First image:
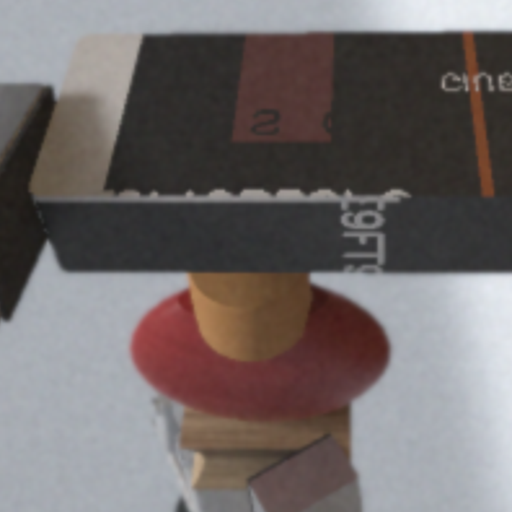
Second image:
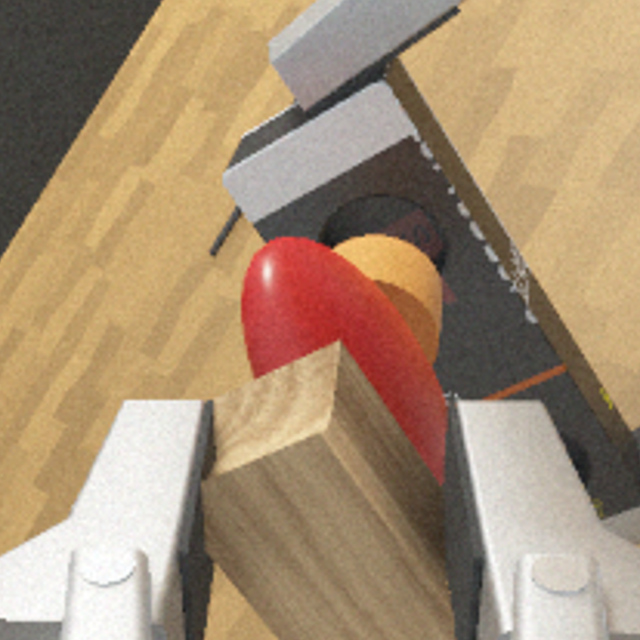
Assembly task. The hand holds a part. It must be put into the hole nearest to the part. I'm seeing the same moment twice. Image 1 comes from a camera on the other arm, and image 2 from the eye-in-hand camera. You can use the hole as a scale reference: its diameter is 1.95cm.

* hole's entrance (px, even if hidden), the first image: (246, 187)
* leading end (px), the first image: (246, 256)
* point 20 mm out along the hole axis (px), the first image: (258, 270)
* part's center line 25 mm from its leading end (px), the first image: (259, 344)
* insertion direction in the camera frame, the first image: [-0.04, -0.74, -0.67]
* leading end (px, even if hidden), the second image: (377, 291)
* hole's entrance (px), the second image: (382, 255)
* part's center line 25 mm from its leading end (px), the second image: (358, 385)
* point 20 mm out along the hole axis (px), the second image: (370, 319)
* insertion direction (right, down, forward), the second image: [0.19, -0.53, 0.83]
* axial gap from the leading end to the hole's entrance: 15 mm
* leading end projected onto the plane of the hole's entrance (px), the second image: (385, 245)
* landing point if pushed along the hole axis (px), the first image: (237, 194)
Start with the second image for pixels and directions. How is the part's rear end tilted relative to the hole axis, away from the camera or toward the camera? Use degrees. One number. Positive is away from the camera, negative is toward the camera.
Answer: 0
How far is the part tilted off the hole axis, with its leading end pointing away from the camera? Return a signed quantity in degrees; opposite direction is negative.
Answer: 0
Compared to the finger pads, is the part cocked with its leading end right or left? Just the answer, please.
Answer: right
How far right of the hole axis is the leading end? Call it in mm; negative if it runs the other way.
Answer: 0
